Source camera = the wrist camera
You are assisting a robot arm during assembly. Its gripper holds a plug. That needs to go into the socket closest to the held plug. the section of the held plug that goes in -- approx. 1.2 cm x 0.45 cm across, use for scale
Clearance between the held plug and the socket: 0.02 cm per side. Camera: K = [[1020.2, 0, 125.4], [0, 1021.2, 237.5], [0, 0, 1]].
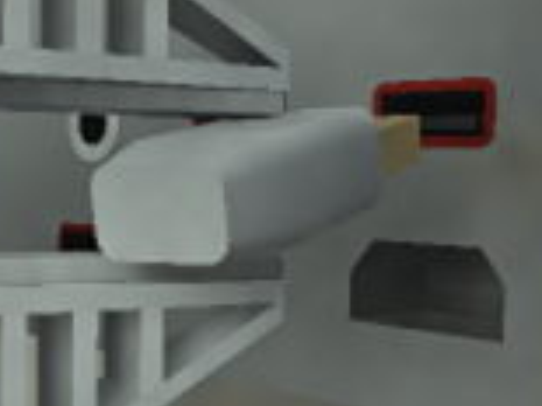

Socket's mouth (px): x=430, y=113
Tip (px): x=360, y=140
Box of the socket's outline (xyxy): [379, 88, 486, 137]
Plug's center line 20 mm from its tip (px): x=264, y=174
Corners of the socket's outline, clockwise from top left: x=381, y=93, x=486, y=88, x=484, y=136, x=379, y=137
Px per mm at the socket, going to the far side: 8.4
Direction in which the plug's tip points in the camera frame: [0.57, -0.21, 0.79]
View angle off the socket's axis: 32°
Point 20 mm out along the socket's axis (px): x=313, y=101
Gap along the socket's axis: 12.6 mm
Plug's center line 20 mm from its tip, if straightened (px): x=221, y=131
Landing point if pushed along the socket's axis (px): x=430, y=145
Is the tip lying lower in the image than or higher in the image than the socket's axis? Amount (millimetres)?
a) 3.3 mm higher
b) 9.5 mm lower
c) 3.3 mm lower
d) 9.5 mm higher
c
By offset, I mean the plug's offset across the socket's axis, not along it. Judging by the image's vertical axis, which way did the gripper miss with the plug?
Down
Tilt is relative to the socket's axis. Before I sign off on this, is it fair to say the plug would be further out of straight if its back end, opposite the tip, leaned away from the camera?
No
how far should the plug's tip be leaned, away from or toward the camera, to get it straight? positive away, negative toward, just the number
-13°
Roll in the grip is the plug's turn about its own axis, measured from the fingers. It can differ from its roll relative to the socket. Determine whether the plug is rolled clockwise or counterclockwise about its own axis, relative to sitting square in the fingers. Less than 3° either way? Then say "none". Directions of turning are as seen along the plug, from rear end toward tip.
none
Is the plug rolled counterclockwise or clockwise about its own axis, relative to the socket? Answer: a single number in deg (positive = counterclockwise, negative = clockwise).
1
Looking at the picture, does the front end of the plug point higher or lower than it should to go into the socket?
higher
